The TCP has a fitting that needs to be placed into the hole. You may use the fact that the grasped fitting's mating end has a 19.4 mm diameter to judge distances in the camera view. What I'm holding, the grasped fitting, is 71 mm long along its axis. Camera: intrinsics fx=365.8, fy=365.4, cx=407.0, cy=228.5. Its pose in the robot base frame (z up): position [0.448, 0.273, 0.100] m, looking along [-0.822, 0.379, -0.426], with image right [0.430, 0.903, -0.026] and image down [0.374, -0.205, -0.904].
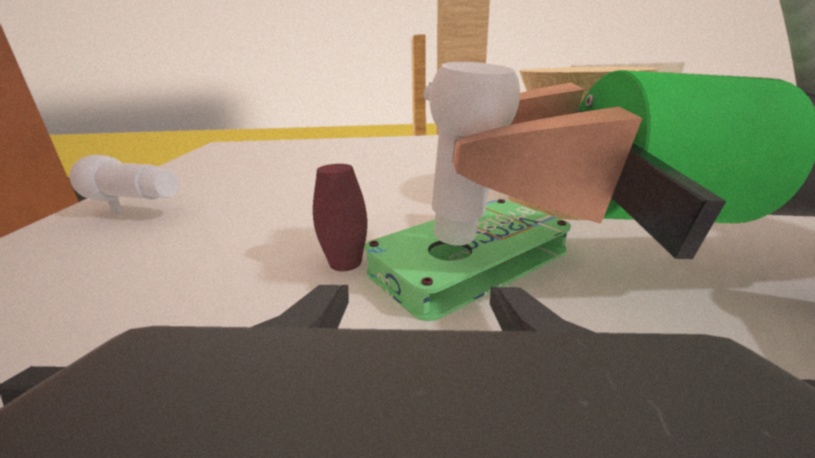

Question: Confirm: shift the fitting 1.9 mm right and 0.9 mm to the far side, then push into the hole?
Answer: No. That move goes the wrong way. Tilt the fitting's back end 5 degrees left and 6 degrees to the far side, pivoting on its lower end. Move the fitting 1.9 mm left and 0.9 mm to the far side. Then slide it straight in.
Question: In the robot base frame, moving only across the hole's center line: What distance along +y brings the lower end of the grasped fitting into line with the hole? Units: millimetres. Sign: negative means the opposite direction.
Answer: -1.1
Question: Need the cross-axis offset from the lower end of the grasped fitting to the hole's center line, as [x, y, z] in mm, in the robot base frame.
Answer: [-1.8, -1.1, 0.0]
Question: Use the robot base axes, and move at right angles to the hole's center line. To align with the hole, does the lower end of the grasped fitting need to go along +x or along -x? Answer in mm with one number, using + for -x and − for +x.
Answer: 1.8
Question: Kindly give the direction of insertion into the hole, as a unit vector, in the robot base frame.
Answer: [0.00, 0.00, -1.00]
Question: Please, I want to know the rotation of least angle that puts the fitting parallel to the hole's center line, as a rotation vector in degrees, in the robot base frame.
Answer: [1, -8, 0]
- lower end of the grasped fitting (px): (454, 233)
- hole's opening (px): (449, 249)
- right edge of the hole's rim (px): (470, 250)
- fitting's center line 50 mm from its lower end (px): (469, 126)
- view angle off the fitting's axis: 58 degrees
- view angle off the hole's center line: 62 degrees
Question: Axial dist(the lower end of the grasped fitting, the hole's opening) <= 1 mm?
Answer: no
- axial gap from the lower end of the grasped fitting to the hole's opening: 8.8 mm
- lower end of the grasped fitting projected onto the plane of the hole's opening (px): (453, 250)
